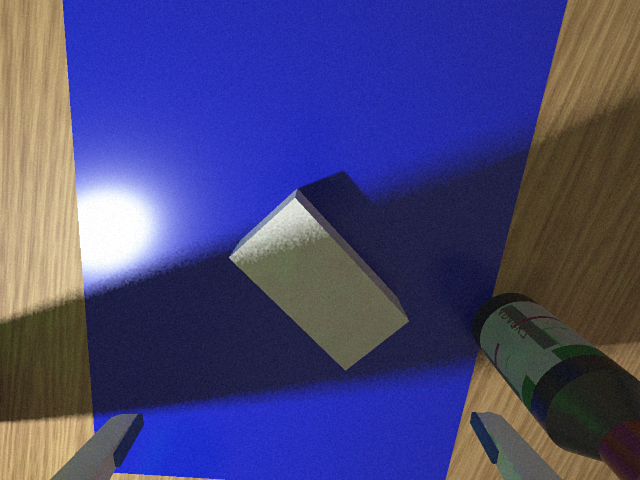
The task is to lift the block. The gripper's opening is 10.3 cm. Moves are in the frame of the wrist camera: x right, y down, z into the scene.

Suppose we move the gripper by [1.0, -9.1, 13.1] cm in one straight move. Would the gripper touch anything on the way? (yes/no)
no

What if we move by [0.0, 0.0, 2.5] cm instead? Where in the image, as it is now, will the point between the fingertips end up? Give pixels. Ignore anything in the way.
[310, 386]

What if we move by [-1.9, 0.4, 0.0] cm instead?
[248, 430]
